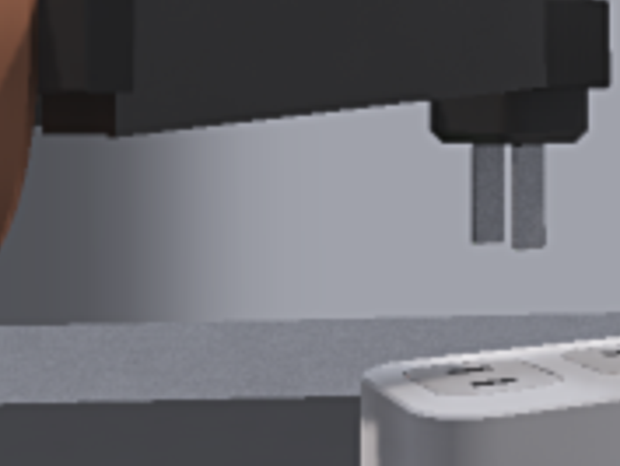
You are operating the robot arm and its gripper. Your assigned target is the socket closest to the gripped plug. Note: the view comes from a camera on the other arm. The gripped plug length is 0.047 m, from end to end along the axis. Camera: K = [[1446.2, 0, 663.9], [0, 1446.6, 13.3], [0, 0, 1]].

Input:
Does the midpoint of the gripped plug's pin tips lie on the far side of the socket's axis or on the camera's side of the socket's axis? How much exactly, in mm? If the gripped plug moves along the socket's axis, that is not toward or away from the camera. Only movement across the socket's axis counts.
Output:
Unclear from this view: probably between 7 mm to the camera's side and 7 mm to the far side. I'd look again from closer, or from another side.
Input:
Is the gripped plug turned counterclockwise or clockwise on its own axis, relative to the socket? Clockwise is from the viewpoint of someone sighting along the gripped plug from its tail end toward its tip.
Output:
counterclockwise
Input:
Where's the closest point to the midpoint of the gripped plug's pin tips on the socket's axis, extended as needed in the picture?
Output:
[479, 249]
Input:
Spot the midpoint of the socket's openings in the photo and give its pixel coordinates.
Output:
[481, 376]
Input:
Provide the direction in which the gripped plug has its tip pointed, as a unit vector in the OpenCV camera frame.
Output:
[0.01, 1.00, -0.06]
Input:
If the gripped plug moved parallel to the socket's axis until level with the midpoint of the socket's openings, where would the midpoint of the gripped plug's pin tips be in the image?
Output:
[510, 371]
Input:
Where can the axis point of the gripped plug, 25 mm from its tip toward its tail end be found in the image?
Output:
[508, 108]
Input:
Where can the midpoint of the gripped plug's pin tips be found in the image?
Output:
[508, 246]
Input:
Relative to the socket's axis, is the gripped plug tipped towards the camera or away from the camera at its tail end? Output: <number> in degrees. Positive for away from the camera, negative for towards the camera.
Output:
0
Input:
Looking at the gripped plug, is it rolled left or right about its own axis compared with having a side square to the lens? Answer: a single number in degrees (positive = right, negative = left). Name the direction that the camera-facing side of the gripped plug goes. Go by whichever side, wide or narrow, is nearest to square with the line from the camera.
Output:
+36
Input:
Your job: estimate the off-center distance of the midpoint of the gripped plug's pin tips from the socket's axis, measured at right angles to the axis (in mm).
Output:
6 mm
